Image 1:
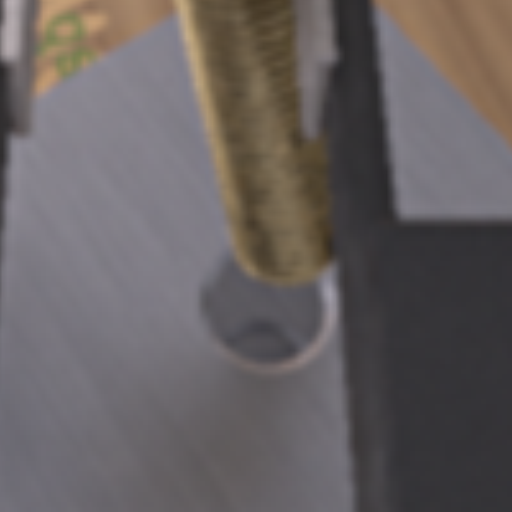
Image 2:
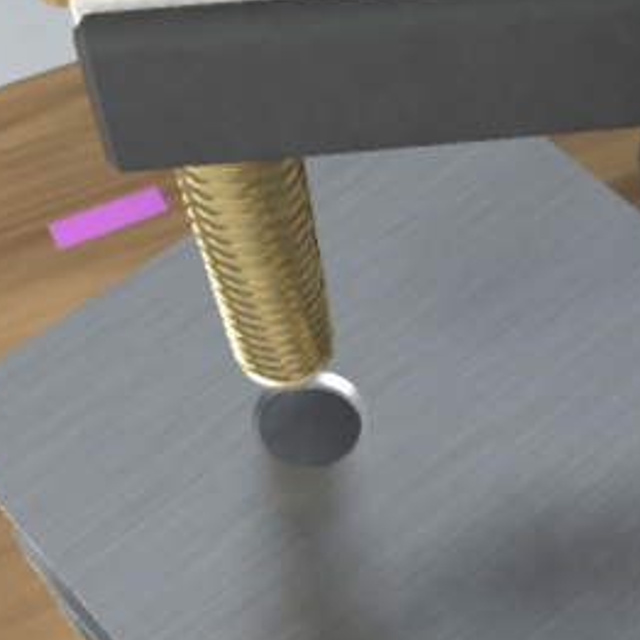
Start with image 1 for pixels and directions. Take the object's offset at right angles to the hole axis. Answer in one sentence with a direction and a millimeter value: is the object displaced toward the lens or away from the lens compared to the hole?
It is displaced 2.7 mm away from the lens.
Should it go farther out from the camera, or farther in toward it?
Farther in toward the camera, 2.7 mm.
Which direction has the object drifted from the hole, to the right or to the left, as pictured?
It has drifted to the right.
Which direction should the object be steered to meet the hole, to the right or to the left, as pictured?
It should be steered to the left.
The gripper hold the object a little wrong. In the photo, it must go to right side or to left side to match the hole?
Left side
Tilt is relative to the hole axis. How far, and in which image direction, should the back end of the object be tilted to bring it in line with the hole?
6° to the right
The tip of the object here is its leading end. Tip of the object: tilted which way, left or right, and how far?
6° to the right
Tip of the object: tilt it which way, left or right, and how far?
6° to the left
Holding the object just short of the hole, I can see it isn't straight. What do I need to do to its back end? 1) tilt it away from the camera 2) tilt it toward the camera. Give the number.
2
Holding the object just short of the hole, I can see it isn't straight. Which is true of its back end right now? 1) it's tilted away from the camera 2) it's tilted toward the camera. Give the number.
1
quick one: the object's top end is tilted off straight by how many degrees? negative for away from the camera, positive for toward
-2°
